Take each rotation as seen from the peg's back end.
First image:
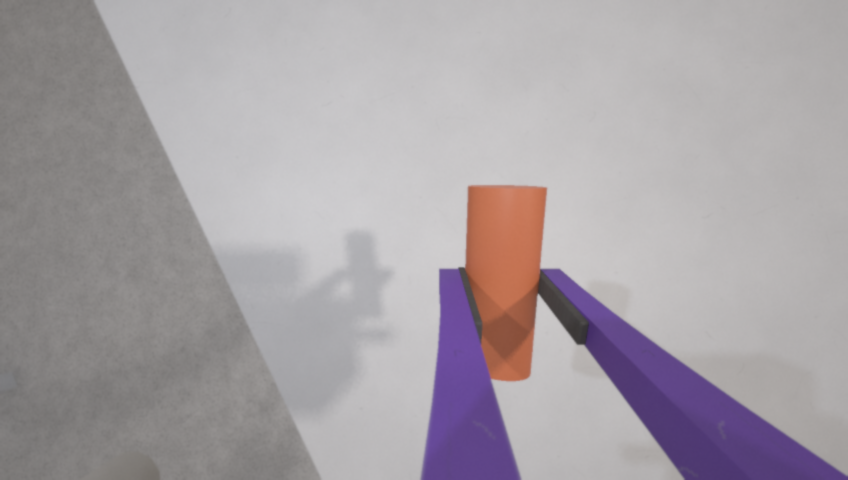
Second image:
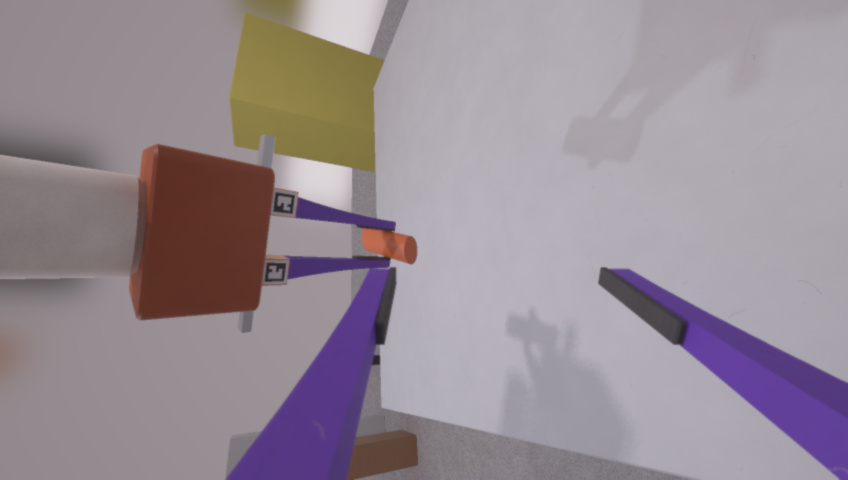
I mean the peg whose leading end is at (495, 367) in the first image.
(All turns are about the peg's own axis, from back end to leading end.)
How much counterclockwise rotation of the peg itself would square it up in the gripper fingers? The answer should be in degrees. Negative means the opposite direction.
18
